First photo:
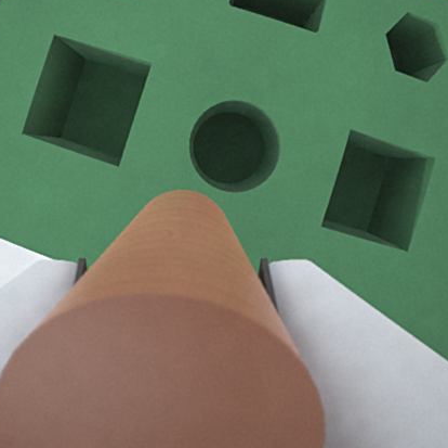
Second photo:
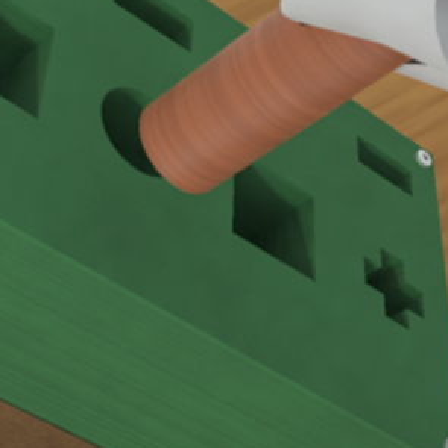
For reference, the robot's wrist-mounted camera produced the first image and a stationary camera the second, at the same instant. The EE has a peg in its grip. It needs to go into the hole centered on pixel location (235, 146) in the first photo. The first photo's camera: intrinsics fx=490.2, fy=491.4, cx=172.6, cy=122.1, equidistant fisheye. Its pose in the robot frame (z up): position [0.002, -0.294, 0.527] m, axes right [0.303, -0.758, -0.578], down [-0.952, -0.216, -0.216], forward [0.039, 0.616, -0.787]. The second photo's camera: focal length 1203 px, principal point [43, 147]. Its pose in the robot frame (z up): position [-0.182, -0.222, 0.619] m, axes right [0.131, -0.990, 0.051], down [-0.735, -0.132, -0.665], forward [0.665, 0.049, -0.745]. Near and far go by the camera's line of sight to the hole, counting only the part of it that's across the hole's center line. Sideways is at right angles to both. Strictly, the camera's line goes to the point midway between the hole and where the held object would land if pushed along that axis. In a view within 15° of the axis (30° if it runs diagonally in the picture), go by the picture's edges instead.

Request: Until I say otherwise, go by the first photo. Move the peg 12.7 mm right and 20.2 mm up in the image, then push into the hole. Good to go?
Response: Yes. It's already straight, so go ahead.
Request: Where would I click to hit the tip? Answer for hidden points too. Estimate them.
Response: [181, 238]
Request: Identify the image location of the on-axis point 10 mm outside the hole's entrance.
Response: [237, 145]
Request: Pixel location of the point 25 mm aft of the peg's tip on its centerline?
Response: [178, 264]
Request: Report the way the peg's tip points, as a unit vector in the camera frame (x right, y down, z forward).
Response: [0.04, 0.06, 1.00]
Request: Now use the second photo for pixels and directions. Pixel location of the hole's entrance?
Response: [142, 131]
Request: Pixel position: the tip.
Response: [178, 147]
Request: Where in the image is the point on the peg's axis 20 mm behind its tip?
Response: [249, 97]
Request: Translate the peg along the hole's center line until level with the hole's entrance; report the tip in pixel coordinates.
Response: [112, 196]
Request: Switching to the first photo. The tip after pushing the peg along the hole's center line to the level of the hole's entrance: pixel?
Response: [186, 224]
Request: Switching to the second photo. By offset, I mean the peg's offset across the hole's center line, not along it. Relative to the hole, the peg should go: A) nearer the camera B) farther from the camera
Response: B
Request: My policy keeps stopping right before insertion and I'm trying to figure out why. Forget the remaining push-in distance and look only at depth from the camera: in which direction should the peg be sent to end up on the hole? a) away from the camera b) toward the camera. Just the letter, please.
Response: a
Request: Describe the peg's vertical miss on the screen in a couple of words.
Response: Too far down
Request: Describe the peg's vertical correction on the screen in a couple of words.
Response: Move it up
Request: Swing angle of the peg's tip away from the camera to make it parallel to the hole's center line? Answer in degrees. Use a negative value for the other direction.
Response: 1
